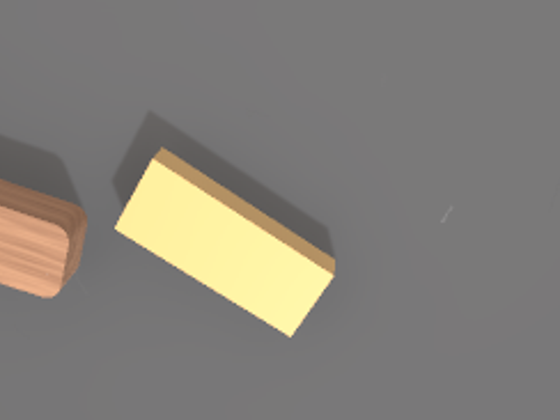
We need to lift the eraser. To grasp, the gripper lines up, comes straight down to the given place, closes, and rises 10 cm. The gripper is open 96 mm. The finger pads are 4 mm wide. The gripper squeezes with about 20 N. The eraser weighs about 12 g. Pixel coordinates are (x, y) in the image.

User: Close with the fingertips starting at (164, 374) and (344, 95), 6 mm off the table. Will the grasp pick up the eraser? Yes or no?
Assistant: Yes
